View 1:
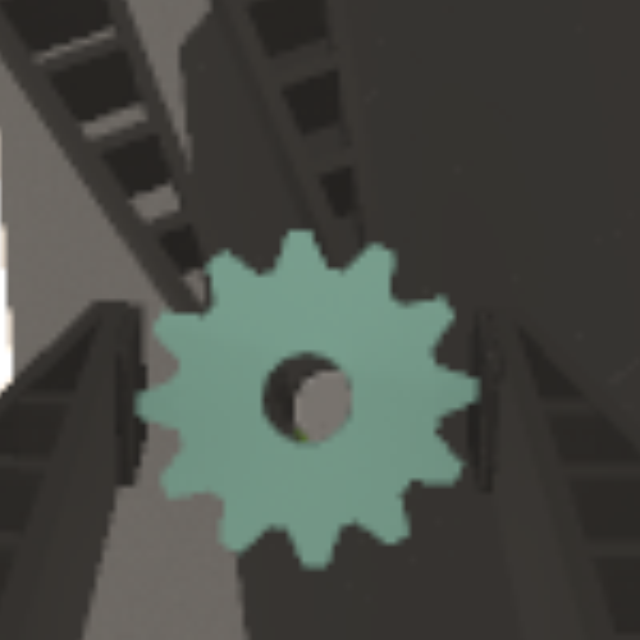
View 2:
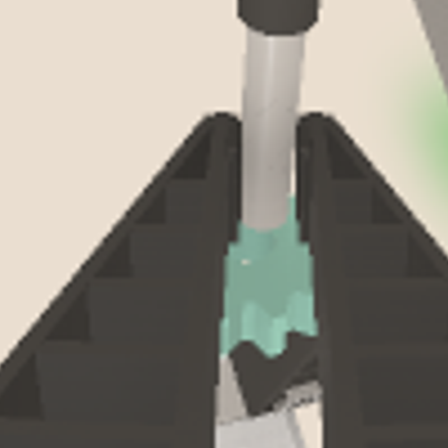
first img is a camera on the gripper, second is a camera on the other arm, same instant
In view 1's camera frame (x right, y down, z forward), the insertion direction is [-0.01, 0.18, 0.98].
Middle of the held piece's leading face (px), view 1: [307, 398]
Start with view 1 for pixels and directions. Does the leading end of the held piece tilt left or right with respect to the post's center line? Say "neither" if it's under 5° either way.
neither
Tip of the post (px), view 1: [332, 409]
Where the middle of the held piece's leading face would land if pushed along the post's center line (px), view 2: [247, 223]
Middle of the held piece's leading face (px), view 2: [246, 241]
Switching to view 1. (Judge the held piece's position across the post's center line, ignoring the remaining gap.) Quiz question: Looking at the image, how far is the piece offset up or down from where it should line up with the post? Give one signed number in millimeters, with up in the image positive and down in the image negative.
+1.3 mm
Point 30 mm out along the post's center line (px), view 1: [337, 410]
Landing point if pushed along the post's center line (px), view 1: [307, 399]
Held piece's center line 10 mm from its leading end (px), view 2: [243, 279]
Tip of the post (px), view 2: [261, 215]
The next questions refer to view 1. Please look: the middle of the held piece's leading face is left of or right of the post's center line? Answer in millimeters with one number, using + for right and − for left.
-3.1
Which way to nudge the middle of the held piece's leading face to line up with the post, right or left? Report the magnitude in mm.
Right, 3.1 mm
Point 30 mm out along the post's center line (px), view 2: [252, 326]
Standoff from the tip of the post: 4.4 mm
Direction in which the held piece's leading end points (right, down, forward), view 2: [0.07, -0.86, -0.50]
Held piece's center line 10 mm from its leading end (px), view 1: [307, 398]
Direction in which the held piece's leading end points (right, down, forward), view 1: [-0.01, 0.18, 0.98]
